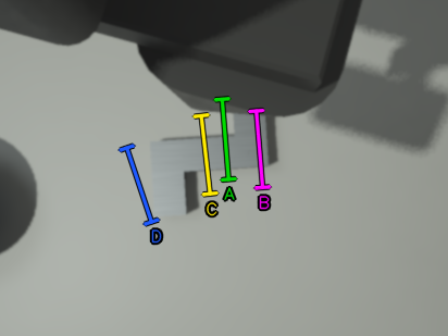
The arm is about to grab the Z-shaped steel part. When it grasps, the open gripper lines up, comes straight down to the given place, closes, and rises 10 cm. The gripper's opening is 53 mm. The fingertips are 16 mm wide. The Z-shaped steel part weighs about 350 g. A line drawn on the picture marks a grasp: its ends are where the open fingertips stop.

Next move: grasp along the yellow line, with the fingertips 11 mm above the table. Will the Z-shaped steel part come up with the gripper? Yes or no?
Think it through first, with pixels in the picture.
Open fingertips: (201, 115) and (210, 193)
Way in: clear.
The fingers overlap it by 4 mm from their tips.
Width at the pads: 21 mm
Once gripped, the pads press on it head-on.
Weight: about 350 g
Center of mass: (209, 154), 3 mm horizontally from the middle of where it's gripped
The pads can hold that.
Answer: Yes
